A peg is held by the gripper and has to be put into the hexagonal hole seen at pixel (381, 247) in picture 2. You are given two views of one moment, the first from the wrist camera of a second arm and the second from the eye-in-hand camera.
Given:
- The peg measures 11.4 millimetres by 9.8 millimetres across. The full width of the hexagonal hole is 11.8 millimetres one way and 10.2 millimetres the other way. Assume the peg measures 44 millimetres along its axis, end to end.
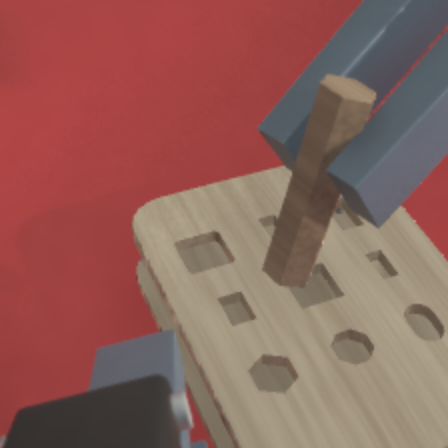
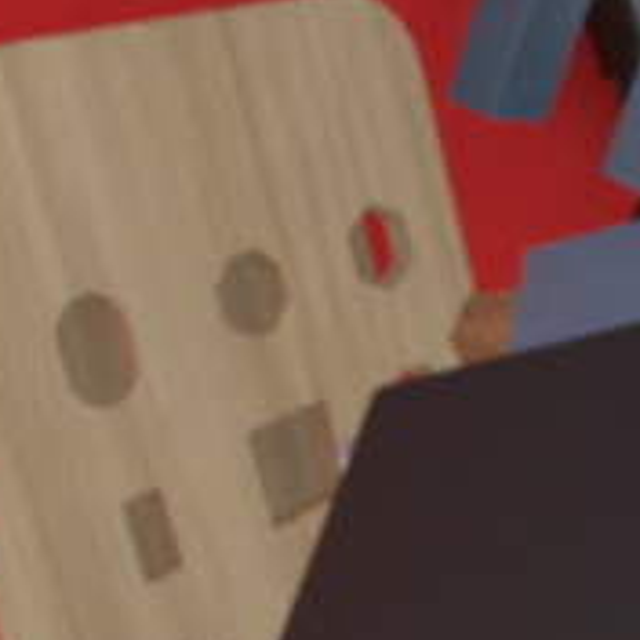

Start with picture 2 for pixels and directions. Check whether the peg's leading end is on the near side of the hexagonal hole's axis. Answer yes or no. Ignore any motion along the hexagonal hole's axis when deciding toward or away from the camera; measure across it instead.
Yes
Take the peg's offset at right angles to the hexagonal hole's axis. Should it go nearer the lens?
No
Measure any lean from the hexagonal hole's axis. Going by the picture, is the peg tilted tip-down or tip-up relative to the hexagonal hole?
tip-up
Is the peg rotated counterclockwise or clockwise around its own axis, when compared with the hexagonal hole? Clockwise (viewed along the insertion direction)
Counterclockwise
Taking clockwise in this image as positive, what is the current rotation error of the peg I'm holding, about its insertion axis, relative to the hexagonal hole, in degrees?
-15°
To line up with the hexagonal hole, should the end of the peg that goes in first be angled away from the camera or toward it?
toward
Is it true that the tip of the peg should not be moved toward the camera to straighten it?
No
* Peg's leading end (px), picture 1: (286, 272)
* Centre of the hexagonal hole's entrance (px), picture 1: (273, 373)
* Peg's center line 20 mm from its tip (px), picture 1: (312, 196)
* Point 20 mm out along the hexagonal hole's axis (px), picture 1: (281, 317)
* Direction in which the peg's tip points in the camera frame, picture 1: [-0.14, 0.65, 0.75]
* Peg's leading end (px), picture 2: (488, 334)
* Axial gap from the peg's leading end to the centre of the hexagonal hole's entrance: 20.9 mm
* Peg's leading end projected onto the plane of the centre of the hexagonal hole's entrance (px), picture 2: (366, 338)
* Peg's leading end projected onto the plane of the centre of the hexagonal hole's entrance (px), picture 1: (278, 332)
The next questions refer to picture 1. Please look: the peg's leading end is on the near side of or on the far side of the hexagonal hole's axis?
Far side
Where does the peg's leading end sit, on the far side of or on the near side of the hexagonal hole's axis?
Far side
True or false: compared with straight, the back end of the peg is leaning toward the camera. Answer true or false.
false
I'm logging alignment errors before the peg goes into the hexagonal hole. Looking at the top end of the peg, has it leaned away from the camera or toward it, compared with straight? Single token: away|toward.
away
